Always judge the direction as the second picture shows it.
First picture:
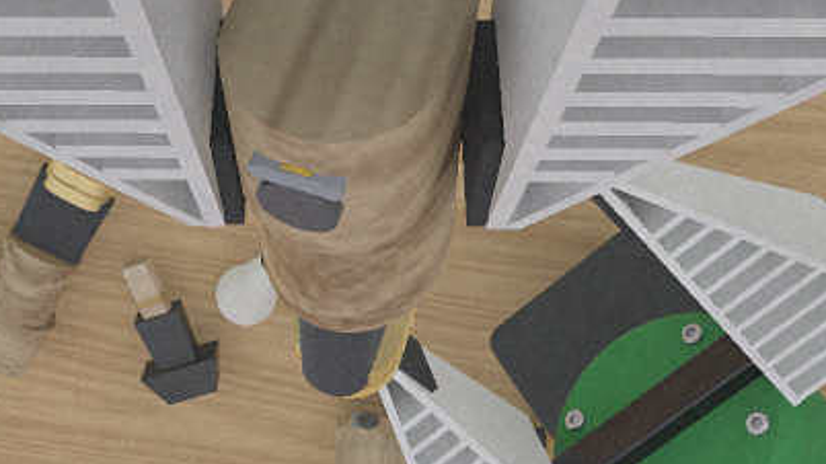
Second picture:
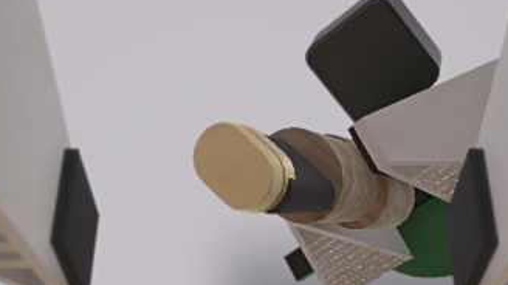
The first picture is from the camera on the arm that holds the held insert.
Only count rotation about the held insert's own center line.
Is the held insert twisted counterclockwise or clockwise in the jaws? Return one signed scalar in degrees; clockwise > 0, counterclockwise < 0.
-19

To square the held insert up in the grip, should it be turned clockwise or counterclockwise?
clockwise
